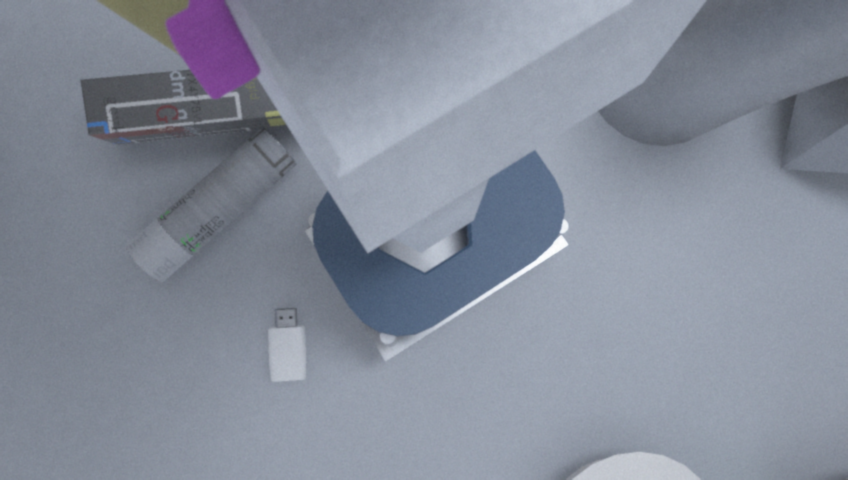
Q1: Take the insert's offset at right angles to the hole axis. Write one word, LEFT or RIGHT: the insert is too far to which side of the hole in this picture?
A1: LEFT
